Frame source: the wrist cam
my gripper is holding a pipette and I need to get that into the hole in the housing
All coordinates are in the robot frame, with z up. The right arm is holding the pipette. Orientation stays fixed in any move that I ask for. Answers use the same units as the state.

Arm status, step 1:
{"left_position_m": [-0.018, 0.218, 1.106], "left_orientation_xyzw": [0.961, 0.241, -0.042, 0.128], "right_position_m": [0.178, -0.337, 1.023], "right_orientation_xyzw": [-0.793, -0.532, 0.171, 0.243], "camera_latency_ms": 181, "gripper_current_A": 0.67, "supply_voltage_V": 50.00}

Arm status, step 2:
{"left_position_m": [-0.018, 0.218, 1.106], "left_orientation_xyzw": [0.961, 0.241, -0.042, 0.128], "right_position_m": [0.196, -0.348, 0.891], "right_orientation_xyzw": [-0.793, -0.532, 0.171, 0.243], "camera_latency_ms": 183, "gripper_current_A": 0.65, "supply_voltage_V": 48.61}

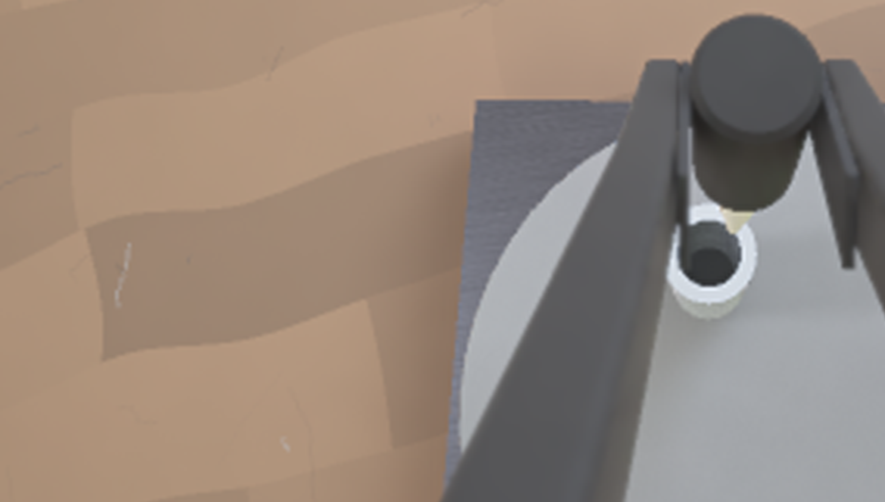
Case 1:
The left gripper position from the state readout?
[-0.018, 0.218, 1.106]
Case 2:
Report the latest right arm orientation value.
[-0.793, -0.532, 0.171, 0.243]
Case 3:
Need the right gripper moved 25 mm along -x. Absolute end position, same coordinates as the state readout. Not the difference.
[0.171, -0.348, 0.891]
